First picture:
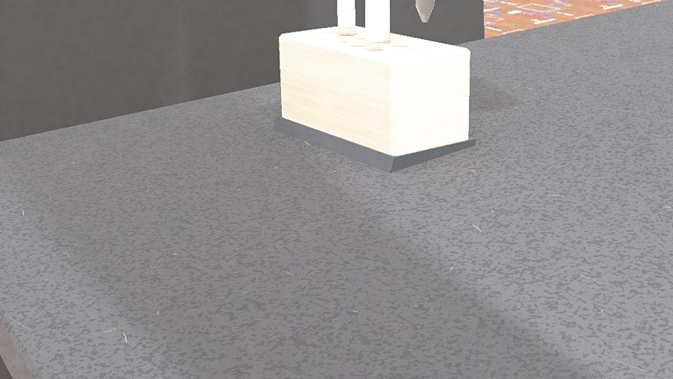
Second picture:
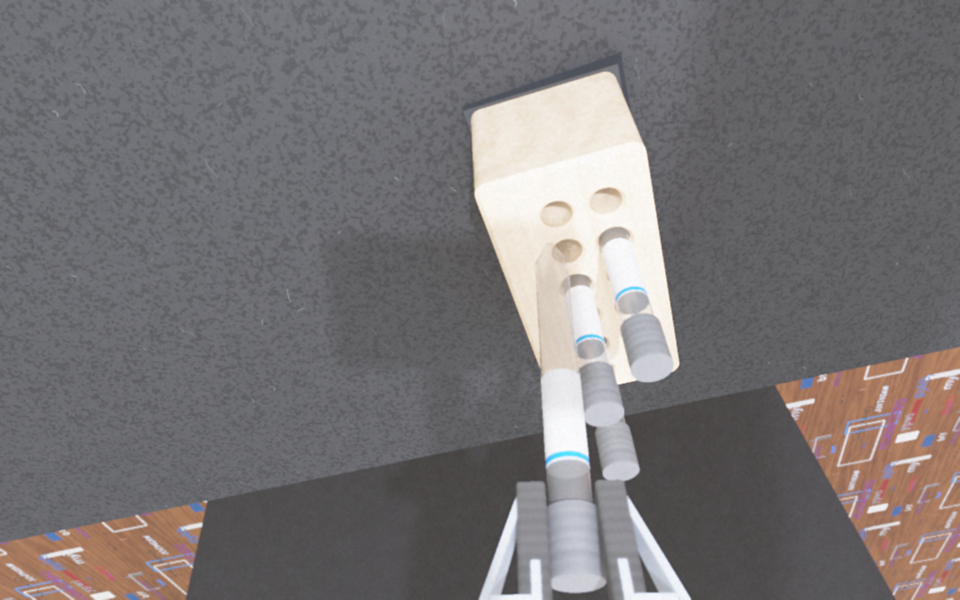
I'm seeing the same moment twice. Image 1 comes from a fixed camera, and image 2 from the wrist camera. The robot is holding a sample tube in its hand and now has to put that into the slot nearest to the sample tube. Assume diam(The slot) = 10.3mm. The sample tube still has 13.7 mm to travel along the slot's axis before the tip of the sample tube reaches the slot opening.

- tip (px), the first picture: [424, 22]
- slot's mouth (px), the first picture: [418, 49]
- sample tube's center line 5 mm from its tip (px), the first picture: [424, 12]
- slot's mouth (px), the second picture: [556, 216]
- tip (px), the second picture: [549, 245]
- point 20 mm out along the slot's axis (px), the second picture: [565, 257]
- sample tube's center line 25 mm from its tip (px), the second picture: [554, 309]
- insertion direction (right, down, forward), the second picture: [-0.04, -0.69, 0.73]
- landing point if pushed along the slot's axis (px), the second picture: [544, 217]
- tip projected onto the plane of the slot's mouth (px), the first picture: [424, 48]
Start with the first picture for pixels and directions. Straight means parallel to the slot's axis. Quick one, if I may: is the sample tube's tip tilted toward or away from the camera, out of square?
Toward
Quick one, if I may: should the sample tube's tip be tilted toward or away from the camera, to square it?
Away
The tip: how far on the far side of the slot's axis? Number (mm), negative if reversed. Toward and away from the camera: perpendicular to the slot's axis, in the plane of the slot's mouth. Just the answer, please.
2
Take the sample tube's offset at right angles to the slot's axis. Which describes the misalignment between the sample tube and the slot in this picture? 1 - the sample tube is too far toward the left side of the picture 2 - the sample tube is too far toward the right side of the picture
2
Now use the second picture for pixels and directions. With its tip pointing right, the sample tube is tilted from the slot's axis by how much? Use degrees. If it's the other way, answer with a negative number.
3.9
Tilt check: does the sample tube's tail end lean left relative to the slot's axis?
yes
